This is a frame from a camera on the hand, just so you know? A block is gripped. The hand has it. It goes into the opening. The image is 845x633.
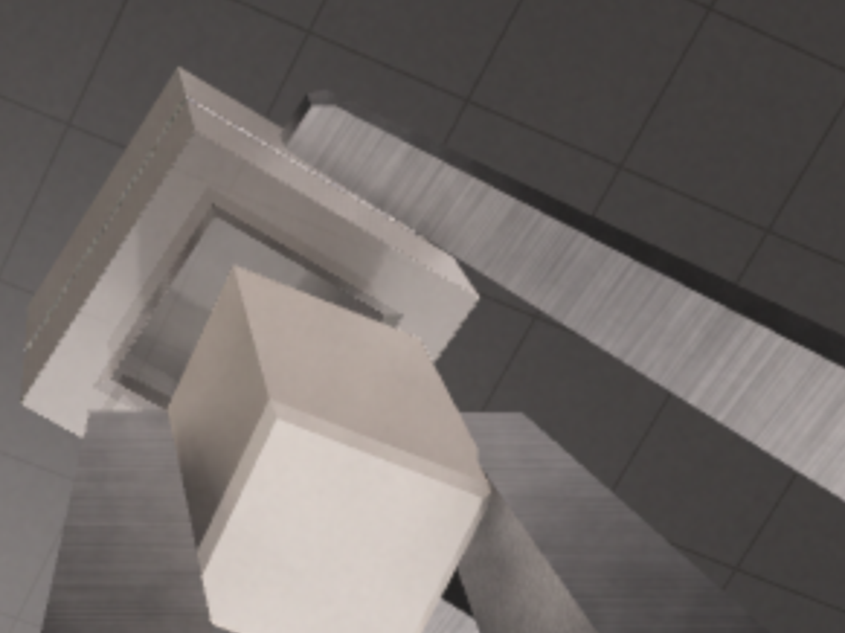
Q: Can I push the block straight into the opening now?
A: No. Twist the block 9 degrees clockwise, as seen from its tail end. Shift the block 2.4 mm left and 1.0 mm closer to the camera. Then slide it straight in.
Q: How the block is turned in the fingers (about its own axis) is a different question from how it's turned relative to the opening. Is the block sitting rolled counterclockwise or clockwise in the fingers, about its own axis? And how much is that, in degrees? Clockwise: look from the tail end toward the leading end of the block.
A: clockwise, 22 degrees
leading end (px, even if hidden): (283, 386)
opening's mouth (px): (247, 351)
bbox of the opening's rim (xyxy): [109, 219, 387, 477]
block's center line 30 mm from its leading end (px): (327, 534)
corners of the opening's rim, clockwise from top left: (216, 219), (387, 319), (277, 477), (109, 383)
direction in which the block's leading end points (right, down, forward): [0.02, -0.28, 0.96]
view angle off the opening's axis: 21 degrees
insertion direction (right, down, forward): [0.02, -0.28, 0.96]
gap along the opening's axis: 8.1 mm
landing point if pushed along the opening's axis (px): (274, 354)
